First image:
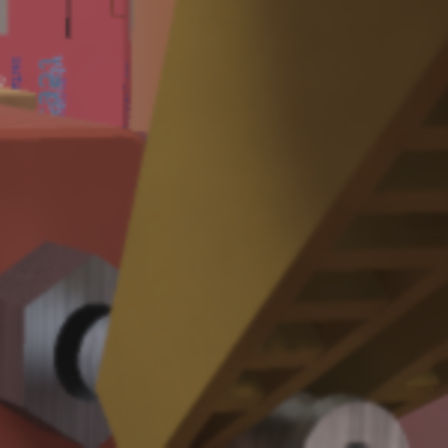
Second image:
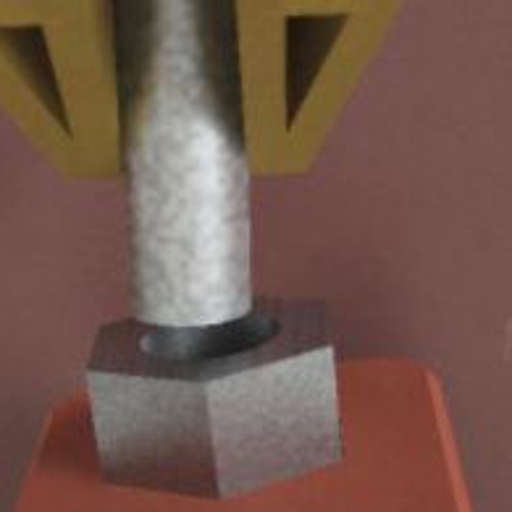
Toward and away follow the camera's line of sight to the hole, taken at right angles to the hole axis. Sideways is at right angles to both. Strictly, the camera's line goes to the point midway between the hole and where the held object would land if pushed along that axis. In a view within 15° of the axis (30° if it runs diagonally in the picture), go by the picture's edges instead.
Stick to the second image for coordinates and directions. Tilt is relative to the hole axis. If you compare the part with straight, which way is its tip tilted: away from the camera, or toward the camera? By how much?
Toward the camera, 2 degrees
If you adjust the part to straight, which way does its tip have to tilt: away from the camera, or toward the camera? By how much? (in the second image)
Away from the camera, 2 degrees
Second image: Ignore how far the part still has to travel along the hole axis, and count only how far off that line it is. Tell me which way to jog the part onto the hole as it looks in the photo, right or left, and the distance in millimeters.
Right, 1.0 millimeters
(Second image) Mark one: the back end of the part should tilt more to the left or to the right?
left
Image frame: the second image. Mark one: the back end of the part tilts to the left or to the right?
right
